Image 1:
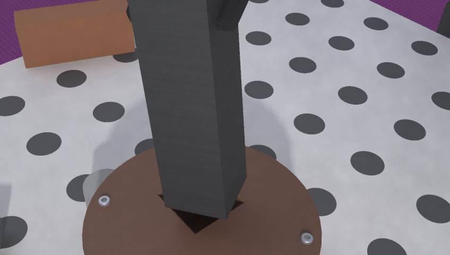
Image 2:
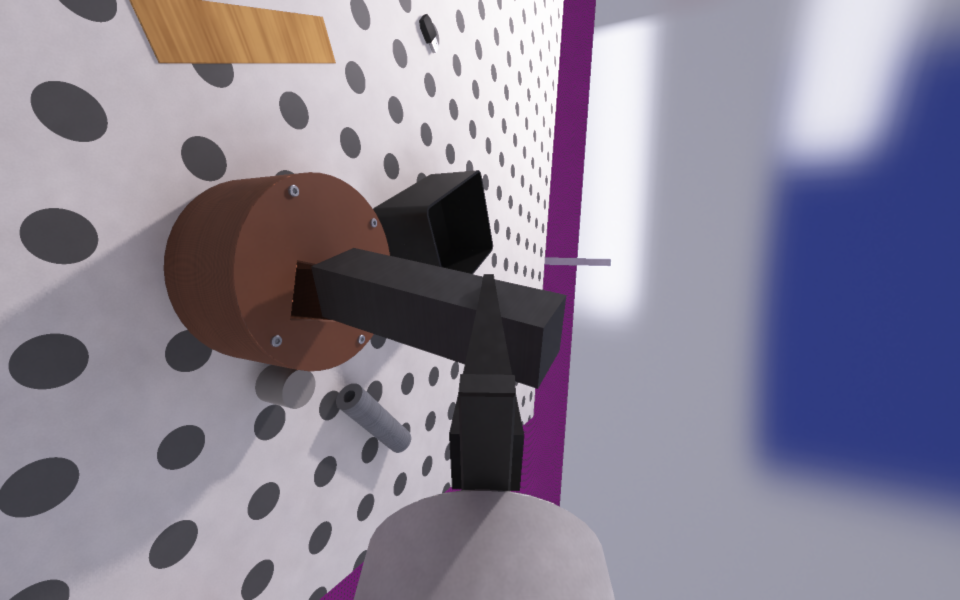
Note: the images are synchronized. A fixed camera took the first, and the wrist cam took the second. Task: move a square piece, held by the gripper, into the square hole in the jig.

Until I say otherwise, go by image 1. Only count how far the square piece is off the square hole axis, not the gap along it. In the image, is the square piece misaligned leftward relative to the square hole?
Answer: No

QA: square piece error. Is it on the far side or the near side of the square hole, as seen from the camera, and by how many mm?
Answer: Near side, 7.6 mm

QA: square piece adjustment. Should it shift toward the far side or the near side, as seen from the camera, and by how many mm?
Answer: Far side, 7.6 mm

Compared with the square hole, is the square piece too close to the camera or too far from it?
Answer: Too close

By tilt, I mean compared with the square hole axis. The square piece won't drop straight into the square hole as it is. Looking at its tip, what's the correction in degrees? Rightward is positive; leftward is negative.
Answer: -6°

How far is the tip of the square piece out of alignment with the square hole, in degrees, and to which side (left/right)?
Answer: 6 degrees, right

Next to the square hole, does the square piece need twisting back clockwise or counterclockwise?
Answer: clockwise

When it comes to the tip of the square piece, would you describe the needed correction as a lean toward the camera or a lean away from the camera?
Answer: Away

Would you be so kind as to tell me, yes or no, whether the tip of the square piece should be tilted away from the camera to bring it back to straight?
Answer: Yes

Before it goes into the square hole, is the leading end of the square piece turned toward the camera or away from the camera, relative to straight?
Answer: toward
